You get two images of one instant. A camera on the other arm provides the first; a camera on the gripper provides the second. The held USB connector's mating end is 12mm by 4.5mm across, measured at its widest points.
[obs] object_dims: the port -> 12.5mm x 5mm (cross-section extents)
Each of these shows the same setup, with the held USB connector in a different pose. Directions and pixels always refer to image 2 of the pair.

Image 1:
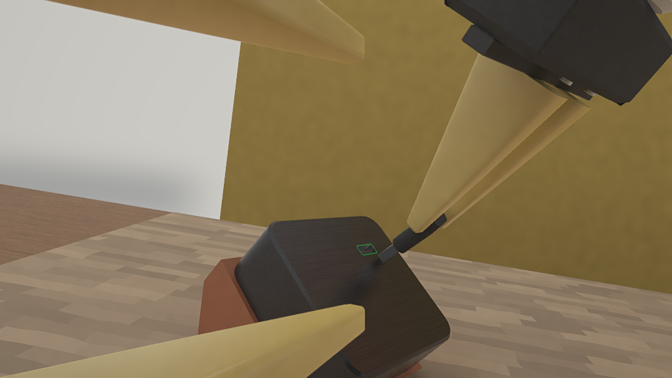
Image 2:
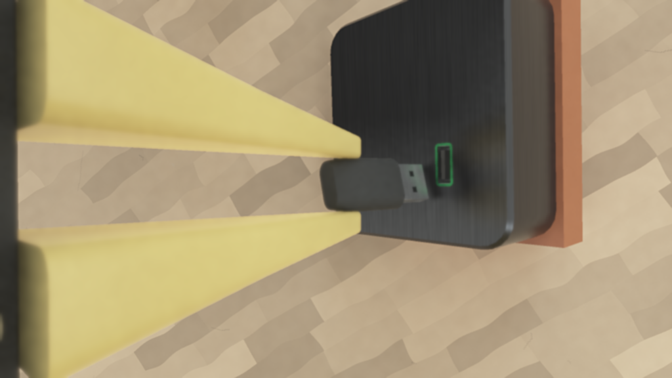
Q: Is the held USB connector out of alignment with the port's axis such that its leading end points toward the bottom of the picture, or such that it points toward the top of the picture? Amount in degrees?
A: down, 2°
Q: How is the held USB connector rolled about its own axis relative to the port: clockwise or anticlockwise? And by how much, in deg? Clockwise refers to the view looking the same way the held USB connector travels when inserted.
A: anticlockwise, 16°
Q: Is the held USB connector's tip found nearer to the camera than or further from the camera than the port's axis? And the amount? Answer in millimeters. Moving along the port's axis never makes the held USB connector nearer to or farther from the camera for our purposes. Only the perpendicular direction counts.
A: further, 7.1 mm
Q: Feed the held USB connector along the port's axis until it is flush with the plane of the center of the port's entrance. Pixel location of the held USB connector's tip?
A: (427, 182)
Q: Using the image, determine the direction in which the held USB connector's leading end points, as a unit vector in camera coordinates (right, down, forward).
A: [0.84, -0.02, 0.55]

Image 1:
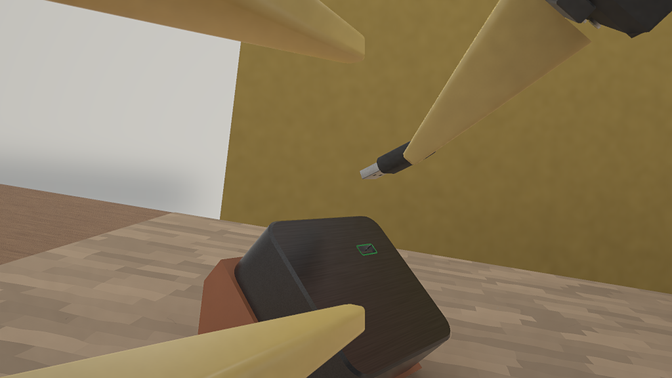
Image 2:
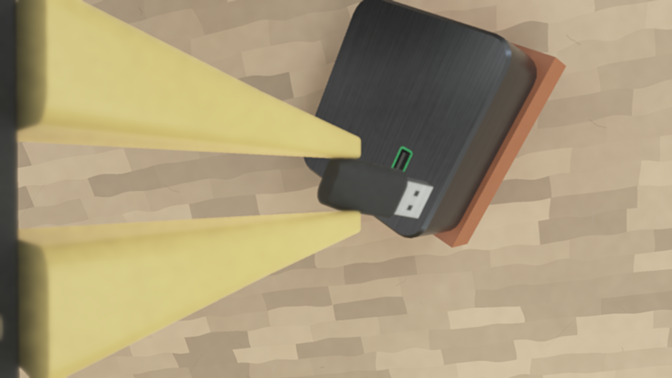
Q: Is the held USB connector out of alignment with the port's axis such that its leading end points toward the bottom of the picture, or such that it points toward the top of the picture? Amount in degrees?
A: down, 9°
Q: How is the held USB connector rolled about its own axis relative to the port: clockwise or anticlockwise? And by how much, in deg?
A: anticlockwise, 1°
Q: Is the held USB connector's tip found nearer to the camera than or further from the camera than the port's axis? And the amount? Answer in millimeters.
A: nearer, 24.9 mm
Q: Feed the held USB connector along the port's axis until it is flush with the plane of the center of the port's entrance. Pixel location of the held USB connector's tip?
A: (455, 198)
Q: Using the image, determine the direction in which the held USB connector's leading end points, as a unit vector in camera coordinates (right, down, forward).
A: [0.84, 0.16, 0.51]

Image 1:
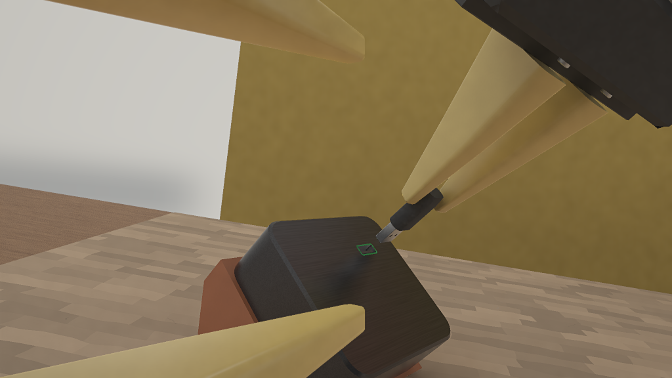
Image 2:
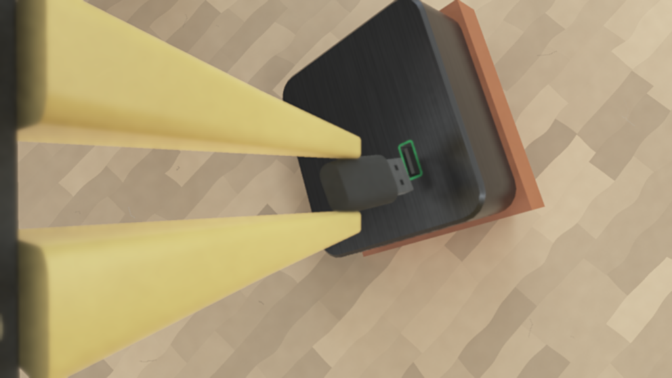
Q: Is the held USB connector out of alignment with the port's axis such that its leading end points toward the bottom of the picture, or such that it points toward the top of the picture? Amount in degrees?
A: up, 4°
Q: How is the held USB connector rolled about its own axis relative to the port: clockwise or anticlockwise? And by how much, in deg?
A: anticlockwise, 2°
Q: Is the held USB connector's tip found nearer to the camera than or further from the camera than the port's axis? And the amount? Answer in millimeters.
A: nearer, 1.9 mm
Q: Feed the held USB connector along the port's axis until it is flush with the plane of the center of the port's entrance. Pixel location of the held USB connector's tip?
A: (414, 175)
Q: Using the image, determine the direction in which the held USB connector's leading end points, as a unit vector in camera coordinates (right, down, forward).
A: [0.65, -0.11, 0.75]

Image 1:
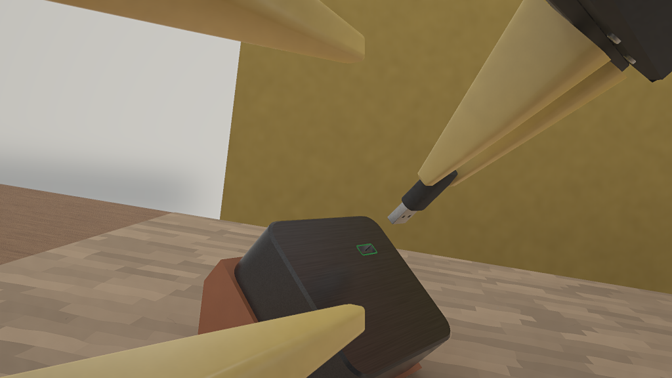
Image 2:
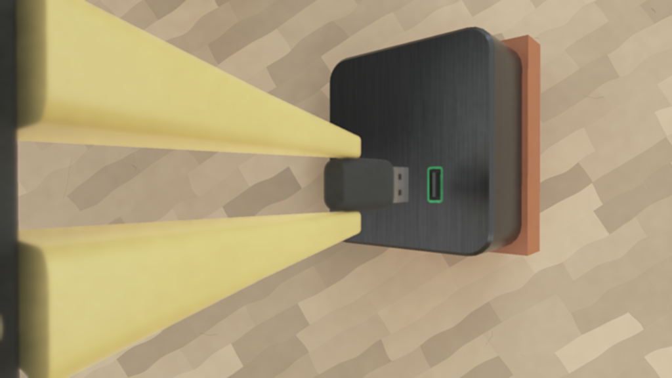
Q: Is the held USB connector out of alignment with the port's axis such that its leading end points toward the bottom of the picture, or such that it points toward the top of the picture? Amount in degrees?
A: 0°
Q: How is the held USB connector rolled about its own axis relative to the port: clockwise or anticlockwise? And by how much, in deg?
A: 0°
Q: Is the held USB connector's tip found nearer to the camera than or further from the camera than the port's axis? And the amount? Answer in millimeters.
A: 0.0 mm
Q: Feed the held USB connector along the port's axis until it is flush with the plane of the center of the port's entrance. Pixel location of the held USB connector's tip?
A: (435, 184)
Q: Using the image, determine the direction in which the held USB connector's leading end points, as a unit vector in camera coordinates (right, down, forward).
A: [0.66, -0.01, 0.76]
